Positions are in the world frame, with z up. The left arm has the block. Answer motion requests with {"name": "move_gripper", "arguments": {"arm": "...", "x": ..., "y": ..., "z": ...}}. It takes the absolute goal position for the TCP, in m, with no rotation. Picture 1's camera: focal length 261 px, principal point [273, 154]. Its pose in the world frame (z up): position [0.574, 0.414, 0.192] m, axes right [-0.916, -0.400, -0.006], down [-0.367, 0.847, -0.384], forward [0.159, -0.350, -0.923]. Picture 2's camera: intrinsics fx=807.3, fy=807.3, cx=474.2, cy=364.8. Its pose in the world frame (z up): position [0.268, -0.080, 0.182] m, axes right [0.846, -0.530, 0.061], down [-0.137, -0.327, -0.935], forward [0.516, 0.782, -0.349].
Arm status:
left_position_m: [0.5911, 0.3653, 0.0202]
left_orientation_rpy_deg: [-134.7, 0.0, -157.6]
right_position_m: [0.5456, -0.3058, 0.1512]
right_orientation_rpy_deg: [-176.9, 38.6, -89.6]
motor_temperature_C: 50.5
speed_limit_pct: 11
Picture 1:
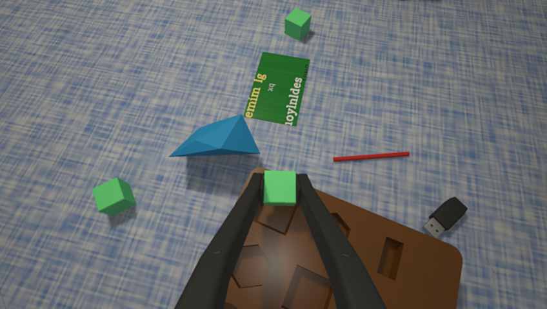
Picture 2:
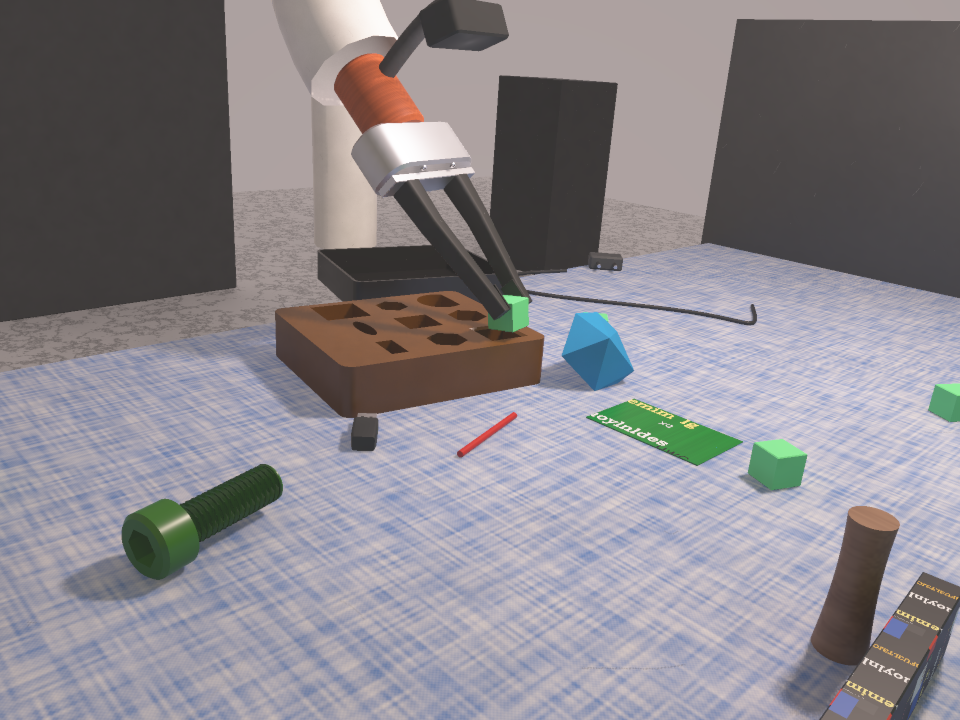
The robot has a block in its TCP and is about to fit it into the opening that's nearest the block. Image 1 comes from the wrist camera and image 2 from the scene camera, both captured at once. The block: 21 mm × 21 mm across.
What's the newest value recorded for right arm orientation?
[-176.9, 38.6, -89.6]
